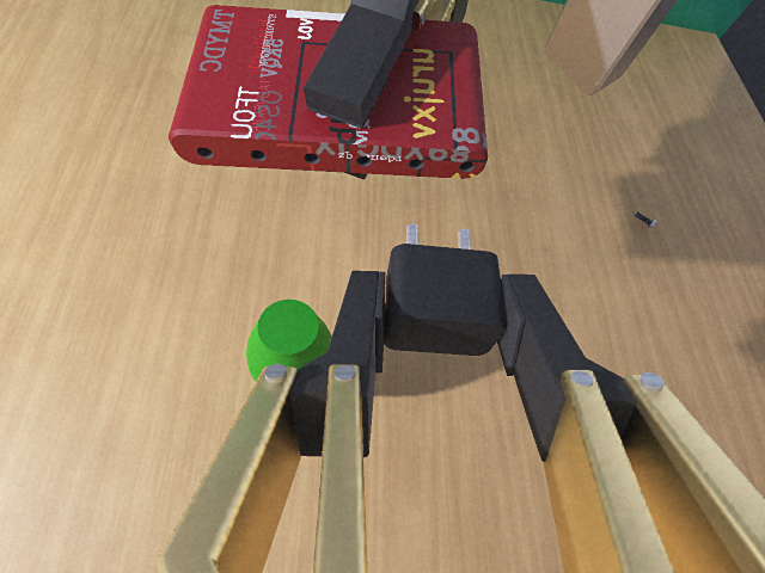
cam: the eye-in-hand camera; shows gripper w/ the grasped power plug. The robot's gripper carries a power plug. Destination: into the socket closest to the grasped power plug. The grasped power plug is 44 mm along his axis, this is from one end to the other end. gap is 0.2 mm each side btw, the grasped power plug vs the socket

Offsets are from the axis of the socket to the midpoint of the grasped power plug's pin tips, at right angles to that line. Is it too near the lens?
No
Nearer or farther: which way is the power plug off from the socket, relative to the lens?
Farther
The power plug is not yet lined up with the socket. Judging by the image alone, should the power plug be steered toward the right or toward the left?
Toward the right
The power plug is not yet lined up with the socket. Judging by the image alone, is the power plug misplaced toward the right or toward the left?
Toward the left
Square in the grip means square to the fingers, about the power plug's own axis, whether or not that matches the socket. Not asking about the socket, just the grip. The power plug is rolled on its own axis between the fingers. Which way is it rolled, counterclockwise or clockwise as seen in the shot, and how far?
Clockwise, 7°
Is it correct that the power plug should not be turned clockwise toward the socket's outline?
Yes
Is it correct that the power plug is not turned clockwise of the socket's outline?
No
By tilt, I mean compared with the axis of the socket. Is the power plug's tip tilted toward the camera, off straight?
No.
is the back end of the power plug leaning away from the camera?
no
